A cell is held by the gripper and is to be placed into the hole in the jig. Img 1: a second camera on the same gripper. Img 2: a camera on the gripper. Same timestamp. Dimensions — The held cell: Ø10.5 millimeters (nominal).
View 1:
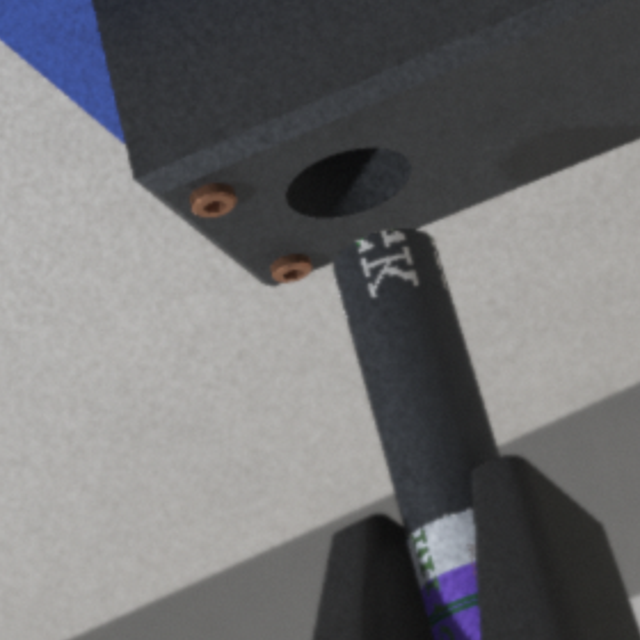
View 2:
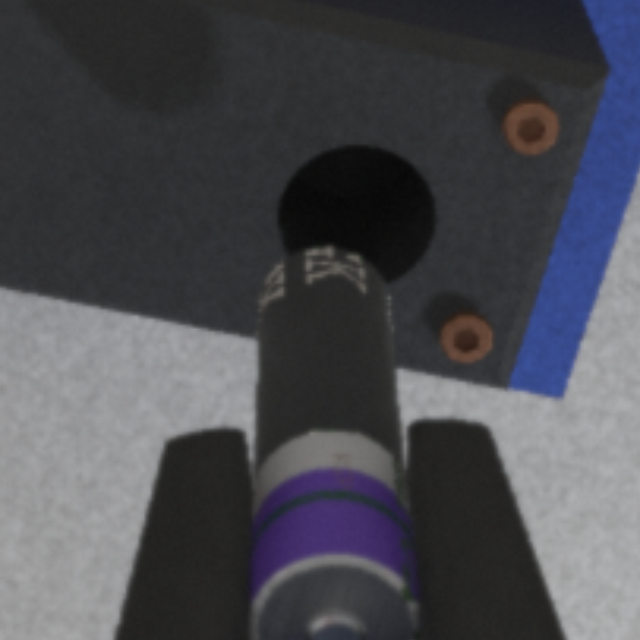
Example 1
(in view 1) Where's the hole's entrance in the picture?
[349, 184]
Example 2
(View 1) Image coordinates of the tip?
[383, 253]
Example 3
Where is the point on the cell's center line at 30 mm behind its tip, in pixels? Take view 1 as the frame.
[465, 537]
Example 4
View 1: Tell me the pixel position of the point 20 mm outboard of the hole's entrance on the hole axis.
[398, 357]
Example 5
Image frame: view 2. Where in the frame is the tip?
[323, 304]
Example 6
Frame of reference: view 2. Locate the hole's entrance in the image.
[356, 218]
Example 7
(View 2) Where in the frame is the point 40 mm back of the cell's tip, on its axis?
[333, 592]
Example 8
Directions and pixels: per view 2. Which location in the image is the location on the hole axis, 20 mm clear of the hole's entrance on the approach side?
[364, 328]
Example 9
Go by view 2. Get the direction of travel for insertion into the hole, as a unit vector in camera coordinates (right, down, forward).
[0.00, -0.47, 0.88]
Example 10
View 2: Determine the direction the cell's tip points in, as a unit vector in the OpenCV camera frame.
[0.00, -0.47, 0.88]
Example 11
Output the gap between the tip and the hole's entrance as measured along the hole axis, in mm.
10 mm
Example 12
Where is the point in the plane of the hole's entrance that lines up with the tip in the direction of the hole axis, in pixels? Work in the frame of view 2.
[321, 249]
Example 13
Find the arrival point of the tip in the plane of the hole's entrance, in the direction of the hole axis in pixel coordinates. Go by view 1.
[356, 162]
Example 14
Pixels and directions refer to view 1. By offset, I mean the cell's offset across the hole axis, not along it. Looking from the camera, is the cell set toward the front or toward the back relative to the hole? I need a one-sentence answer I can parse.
It is set toward the front.
